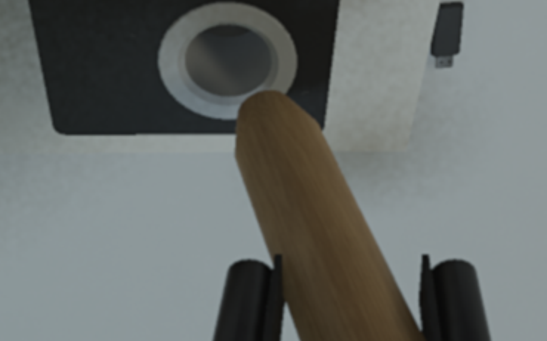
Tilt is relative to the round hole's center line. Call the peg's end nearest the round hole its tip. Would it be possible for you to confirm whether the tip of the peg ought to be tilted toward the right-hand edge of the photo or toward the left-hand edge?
It ought to be tilted toward the right-hand edge.

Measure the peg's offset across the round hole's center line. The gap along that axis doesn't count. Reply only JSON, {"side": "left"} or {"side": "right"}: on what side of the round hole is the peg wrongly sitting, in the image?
{"side": "right"}

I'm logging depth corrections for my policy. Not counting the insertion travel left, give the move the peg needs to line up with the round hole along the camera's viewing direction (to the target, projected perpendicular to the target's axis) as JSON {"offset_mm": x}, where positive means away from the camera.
{"offset_mm": -5}

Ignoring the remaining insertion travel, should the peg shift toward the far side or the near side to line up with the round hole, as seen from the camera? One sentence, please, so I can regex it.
It should shift toward the near side.

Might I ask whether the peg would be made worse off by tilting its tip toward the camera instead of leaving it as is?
Yes

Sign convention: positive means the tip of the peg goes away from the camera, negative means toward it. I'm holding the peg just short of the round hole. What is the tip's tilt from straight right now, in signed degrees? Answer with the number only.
-6
